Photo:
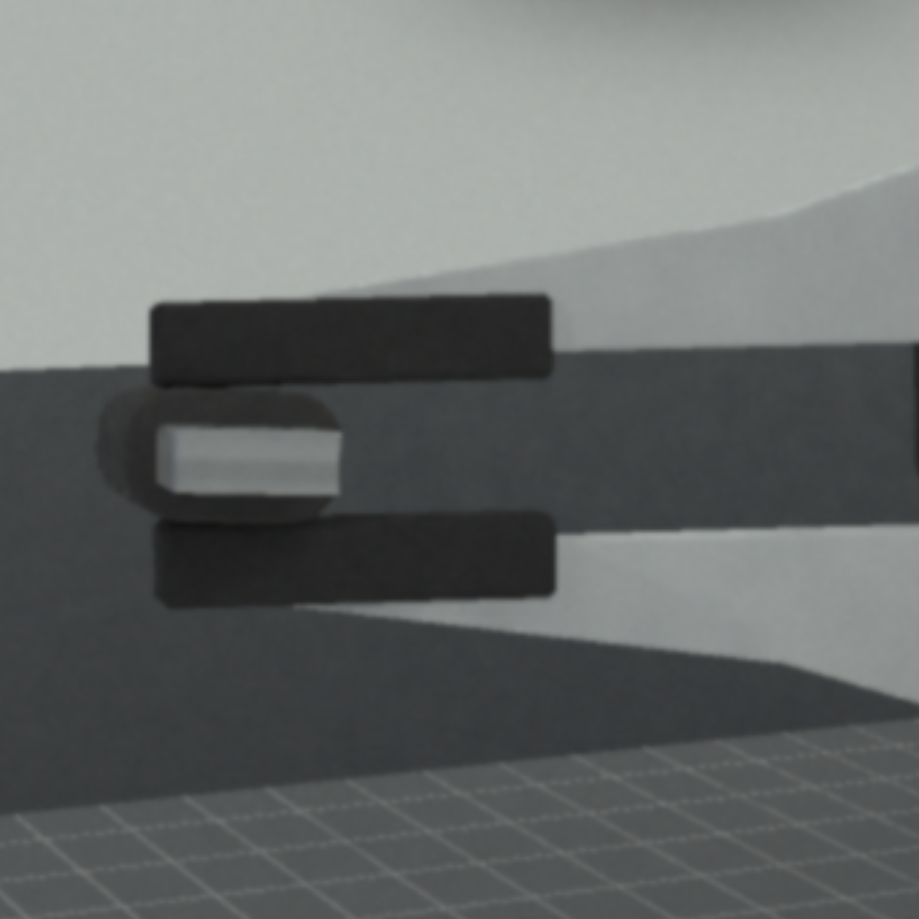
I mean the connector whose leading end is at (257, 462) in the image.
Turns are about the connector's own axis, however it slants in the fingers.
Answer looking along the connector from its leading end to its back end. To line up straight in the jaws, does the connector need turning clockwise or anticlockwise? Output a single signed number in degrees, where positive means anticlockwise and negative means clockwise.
2.6
